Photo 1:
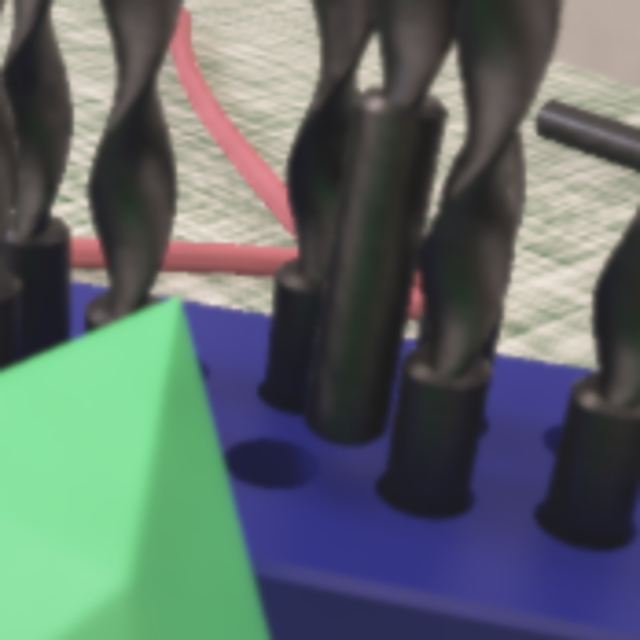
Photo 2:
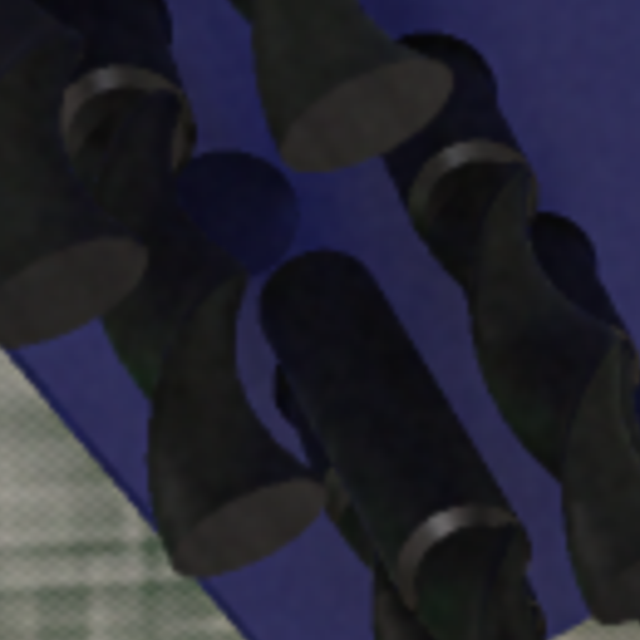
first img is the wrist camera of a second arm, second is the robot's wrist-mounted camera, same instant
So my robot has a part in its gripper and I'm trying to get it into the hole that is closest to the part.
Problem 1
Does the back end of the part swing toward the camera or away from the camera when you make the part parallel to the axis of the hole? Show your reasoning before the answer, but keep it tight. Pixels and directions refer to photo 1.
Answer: If it were straight, the part would be seen about 61° from end-on
It's seen about 65° from end-on
Its back end leans 65 - 61 = 4° away from the camera, so its leading end points toward the camera
So: toward
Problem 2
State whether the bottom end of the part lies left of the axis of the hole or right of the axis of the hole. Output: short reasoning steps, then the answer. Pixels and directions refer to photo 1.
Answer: Leading end at (343, 431), hole at (271, 463)
Gap along the axis ≈ 3.7 mm
Pushed straight in, it lands at (338, 463)
Its miss has a component of 67.0 px right
Scale that way ≈ 10.25 px/mm
Offset = 67.0 / 10.25 = 6.5 mm
So: right
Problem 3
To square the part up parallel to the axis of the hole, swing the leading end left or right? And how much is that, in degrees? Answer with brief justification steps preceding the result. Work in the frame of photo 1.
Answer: Leading end at (343, 431)
30 mm back along its center line: (398, 120)
If it were straight, that would be at (384, 125)
The difference has a component of 14.2 px right
At about 11.7 px/mm, that's 14.2 / 11.7 = 1.2 mm
Its back end leans asin(1.2 / 30) = 2° that way, so its leading end points left
So: right, 2°
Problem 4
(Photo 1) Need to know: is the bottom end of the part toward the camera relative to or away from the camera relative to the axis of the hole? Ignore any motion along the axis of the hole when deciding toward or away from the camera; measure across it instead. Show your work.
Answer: Photo 1: leading end at (343, 431), hole at (271, 463)
Photo 2: leading end at (315, 299), hole at (225, 217)
Let g be the gap along the axis, d the offset away from photo 1's camera, and s the offset to the right in photo 1
s ≈ 6.5 mm
In photo 1 it looks 3.8 mm out along the axis: 0.86 g + 0.51 d - 0.01 s = 3.8
In photo 2 it looks 3.8 mm across the axis (right is positive): 0.93 d + 0.38 s = 3.8
Solving: g = 3.6 mm, d = 1.4 mm
So: away
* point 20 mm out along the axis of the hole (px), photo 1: (291, 272)
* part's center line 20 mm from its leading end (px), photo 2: (406, 460)
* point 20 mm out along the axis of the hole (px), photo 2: (282, 379)
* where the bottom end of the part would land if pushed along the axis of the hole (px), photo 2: (304, 271)
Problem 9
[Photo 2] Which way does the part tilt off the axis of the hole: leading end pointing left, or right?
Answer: left
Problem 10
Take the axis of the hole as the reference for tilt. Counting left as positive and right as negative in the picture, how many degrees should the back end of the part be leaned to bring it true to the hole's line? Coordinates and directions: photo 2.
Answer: 5°
